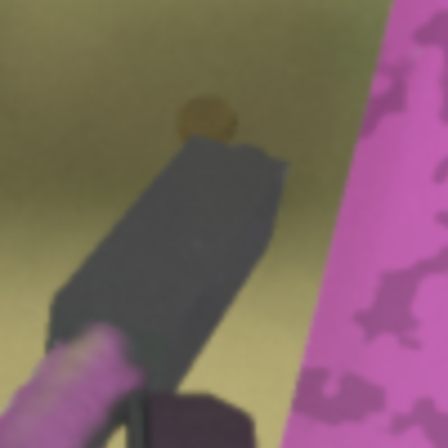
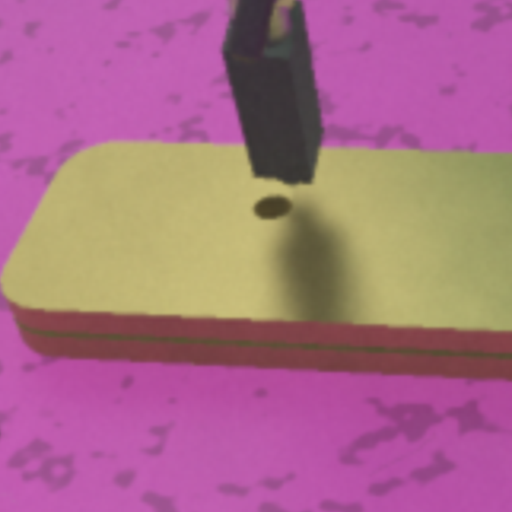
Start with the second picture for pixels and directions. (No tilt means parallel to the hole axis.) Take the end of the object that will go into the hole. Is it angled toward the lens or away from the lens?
Away from the lens

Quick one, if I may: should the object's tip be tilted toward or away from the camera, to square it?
Toward

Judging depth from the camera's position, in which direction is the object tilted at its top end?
Toward the camera's position

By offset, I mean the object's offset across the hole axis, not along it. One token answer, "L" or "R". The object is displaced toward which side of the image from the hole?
R

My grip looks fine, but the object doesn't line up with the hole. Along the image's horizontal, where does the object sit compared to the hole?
To the right of it.

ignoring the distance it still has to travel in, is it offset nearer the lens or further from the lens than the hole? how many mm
further from the lens, 3.1 mm

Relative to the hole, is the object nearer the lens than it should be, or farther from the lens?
Farther
